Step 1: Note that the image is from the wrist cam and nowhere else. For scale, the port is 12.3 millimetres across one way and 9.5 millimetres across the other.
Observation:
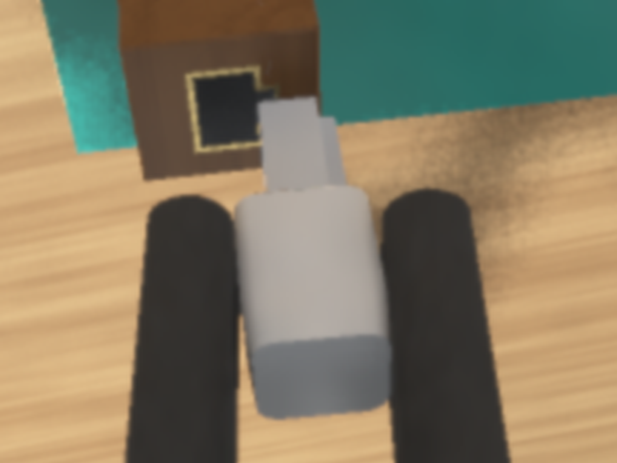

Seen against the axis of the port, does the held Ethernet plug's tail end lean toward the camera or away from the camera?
Toward

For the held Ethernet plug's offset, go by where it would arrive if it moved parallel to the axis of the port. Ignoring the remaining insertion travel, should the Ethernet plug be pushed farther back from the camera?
No.

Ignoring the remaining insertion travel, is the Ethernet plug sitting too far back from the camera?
Yes.

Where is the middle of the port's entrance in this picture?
(226, 110)

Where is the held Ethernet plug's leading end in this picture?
(288, 134)

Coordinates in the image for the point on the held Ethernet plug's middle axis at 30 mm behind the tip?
(317, 344)

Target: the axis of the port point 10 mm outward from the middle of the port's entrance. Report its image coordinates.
(233, 173)

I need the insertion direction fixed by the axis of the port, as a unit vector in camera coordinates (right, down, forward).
[-0.09, -0.69, 0.71]

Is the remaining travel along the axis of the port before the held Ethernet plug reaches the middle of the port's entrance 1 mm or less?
No

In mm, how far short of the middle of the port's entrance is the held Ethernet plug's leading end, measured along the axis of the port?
3.4 mm

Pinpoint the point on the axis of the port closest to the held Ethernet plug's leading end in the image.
(229, 131)

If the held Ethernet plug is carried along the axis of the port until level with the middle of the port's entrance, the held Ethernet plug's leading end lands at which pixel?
(284, 114)
